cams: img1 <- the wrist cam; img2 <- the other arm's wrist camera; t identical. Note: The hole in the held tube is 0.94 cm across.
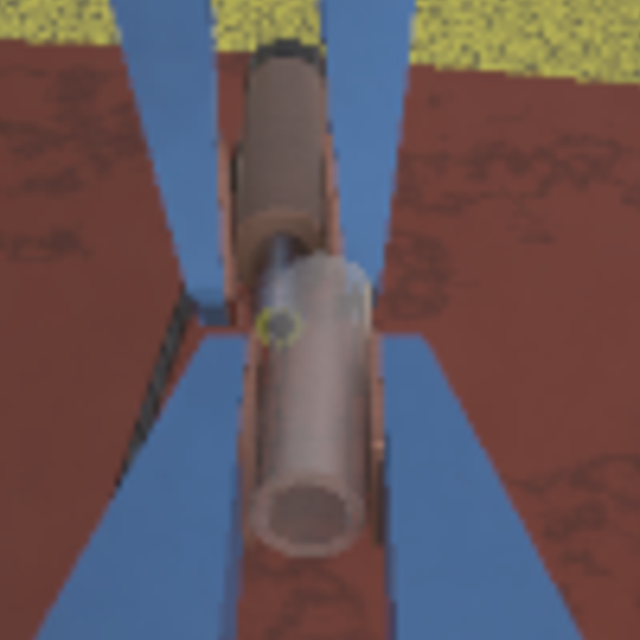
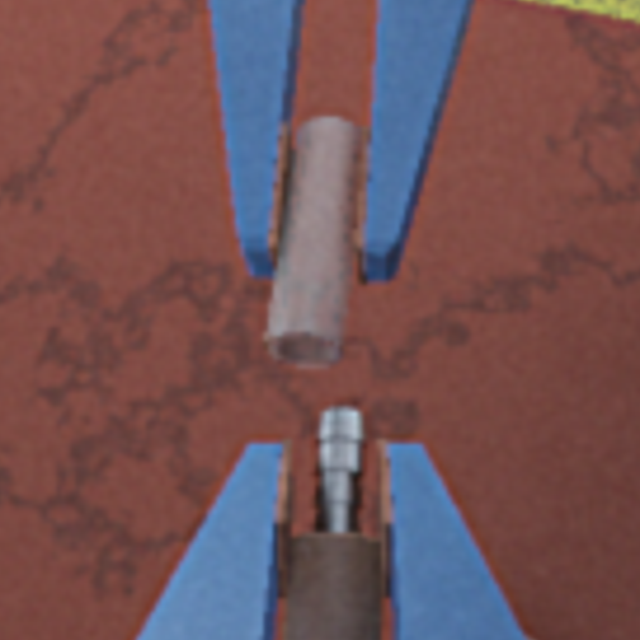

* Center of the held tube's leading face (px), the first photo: (323, 293)
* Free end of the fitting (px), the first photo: (279, 326)
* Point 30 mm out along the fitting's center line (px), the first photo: (277, 442)
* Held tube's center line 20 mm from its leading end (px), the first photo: (317, 380)
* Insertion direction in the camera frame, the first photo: [-0.01, -0.53, 0.85]
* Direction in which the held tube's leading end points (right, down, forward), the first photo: [0.04, -0.60, 0.80]
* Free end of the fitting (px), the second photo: (342, 415)
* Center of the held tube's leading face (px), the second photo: (303, 351)
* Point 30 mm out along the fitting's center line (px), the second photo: (348, 261)
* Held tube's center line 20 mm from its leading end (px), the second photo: (317, 251)
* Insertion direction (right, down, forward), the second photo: [-0.04, 0.97, -0.24]
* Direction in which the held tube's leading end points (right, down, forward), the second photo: [-0.10, 0.94, -0.32]
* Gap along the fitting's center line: 8.1 mm
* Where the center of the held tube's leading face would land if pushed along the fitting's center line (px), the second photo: (301, 396)
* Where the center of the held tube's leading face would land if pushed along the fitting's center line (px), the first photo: (322, 266)
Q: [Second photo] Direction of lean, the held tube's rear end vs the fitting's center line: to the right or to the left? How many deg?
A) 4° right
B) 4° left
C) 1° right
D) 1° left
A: A
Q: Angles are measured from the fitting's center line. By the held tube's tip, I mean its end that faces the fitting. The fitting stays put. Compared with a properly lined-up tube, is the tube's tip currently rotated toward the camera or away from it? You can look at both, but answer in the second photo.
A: The tip is rotated 5° toward the camera.
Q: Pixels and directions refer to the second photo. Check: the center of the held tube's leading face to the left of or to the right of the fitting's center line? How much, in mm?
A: 7.1 mm left
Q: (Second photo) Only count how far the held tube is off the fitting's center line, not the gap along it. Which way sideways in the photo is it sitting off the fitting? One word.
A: left
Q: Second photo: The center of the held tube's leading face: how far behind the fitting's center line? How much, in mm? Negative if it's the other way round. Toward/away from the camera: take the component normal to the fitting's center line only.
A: -9.2
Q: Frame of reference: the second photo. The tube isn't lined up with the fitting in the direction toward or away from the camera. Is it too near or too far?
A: Too near
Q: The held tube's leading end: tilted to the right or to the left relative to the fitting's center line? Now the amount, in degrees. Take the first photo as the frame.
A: 3° right
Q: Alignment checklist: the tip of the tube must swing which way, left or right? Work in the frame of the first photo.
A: left
